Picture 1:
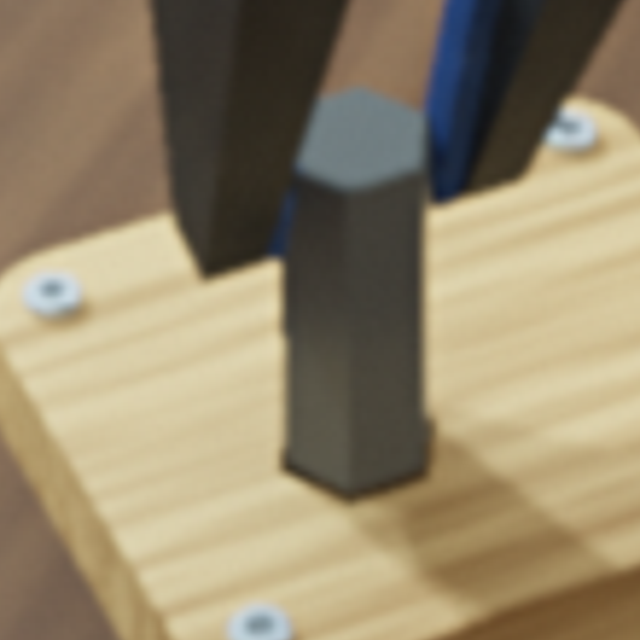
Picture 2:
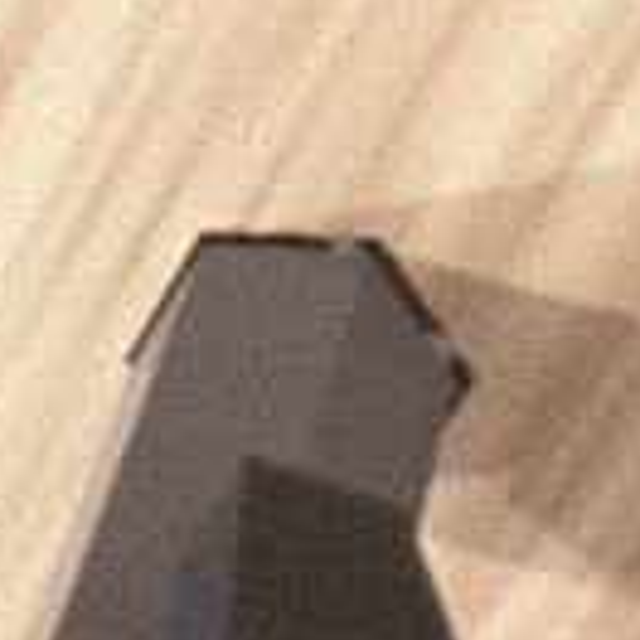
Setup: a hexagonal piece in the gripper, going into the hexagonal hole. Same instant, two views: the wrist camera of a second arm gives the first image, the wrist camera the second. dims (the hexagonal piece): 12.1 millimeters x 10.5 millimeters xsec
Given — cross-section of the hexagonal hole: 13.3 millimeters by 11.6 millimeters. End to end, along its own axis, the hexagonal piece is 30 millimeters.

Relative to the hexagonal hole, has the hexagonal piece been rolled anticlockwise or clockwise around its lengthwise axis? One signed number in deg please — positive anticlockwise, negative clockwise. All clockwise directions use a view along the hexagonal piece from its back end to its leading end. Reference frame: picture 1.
0

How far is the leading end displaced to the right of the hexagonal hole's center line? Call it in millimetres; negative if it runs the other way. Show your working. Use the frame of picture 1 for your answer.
Leading end at (357, 440), hexagonal hole at (357, 444)
Gap along the axis ≈ 0.2 mm
Pushed straight in, it lands at (357, 442)
Its miss has a component of 0.5 px to the left
Scale that way ≈ 13.21 px/mm
Offset = 0.5 / 13.21 = 0.0 mm
Final answer: 0.0
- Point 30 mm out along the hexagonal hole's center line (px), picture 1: (355, 143)
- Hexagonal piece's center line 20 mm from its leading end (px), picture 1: (354, 242)
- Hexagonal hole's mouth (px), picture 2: (299, 369)
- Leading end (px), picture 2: (293, 367)
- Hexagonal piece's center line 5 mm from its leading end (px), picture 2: (269, 446)
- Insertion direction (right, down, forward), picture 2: [0.18, -0.34, 0.92]
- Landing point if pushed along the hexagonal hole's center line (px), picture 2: (294, 365)
